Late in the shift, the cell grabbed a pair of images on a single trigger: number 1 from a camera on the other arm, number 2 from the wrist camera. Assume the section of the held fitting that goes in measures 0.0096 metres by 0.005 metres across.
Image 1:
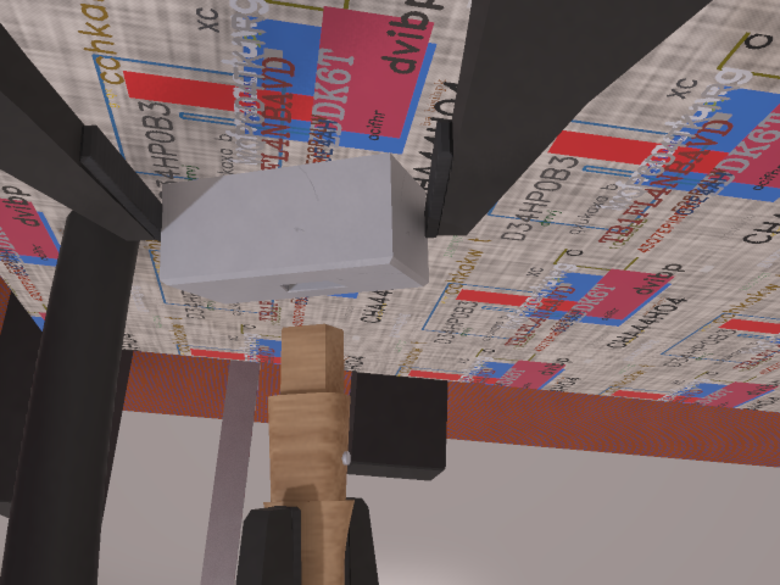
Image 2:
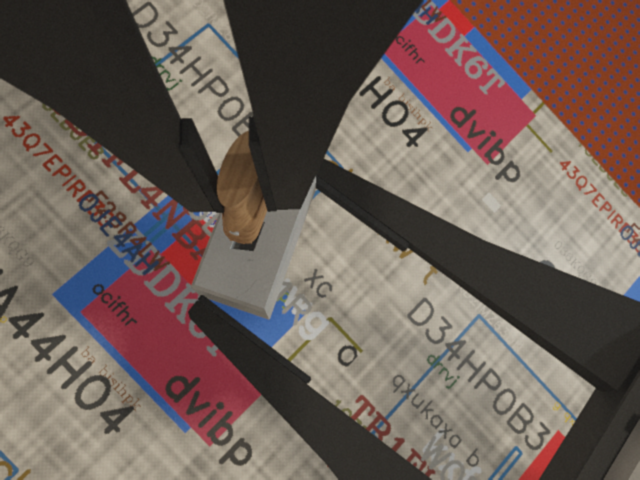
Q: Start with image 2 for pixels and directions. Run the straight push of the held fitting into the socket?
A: Not yet. Tilt the held fitting's rear end 3° to the left, pivoting on its tip. Then guide it straight in.
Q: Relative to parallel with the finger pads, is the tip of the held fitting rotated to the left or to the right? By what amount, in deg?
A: Left, 5°
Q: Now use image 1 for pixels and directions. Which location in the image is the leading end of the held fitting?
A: (309, 328)
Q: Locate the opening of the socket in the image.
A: (310, 286)
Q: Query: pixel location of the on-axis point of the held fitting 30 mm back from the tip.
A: (308, 527)
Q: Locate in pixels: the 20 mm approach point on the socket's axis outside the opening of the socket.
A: (311, 413)
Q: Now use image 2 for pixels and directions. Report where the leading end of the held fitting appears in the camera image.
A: (246, 226)
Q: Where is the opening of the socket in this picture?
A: (248, 233)
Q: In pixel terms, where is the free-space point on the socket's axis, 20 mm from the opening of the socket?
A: (241, 211)
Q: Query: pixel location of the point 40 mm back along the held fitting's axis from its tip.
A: (241, 179)
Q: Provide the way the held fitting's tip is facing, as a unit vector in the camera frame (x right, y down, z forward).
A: [-0.09, 0.19, 0.98]
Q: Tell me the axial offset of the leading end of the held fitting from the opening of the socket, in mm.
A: 6.8 mm
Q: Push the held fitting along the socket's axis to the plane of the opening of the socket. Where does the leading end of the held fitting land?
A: (249, 232)
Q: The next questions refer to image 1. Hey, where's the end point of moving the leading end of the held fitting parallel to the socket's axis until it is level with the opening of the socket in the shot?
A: (309, 286)
